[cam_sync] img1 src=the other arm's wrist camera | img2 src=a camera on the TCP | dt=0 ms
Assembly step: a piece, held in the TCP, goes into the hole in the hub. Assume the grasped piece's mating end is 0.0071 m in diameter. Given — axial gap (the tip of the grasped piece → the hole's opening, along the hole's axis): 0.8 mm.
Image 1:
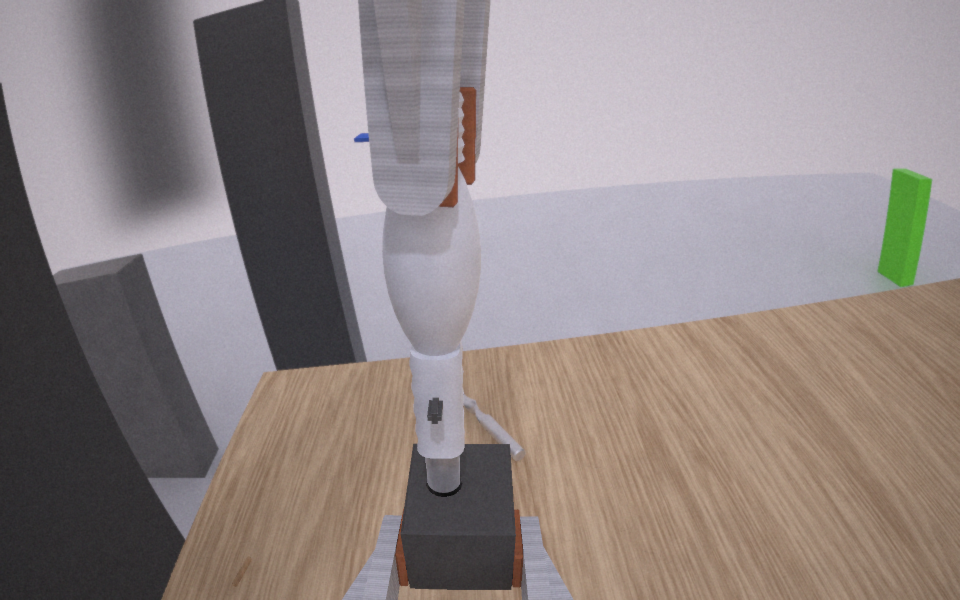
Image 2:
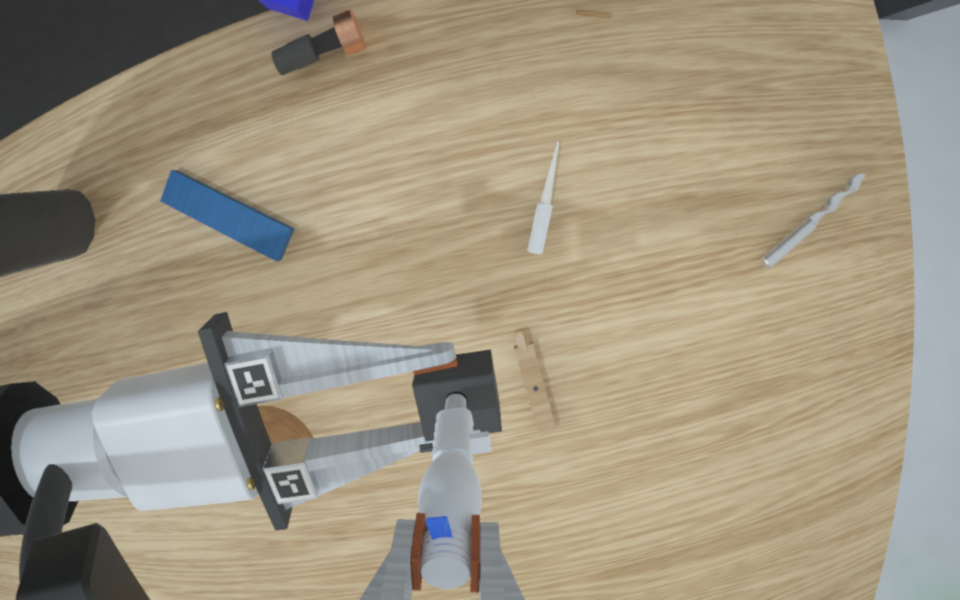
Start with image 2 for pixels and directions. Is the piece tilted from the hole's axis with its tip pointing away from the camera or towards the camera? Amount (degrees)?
0°
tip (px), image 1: (444, 481)
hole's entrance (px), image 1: (444, 483)
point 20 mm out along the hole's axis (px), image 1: (440, 412)
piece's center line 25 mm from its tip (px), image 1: (438, 388)
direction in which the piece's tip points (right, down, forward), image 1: [0.00, 0.89, 0.45]
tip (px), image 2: (456, 402)
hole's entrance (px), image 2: (456, 401)
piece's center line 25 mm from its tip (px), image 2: (453, 443)
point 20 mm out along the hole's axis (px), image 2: (454, 432)
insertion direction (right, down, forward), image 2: [-0.01, -0.31, 0.95]
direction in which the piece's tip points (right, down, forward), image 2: [-0.01, -0.30, 0.95]
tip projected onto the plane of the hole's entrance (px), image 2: (456, 401)
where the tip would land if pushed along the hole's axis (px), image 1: (444, 484)
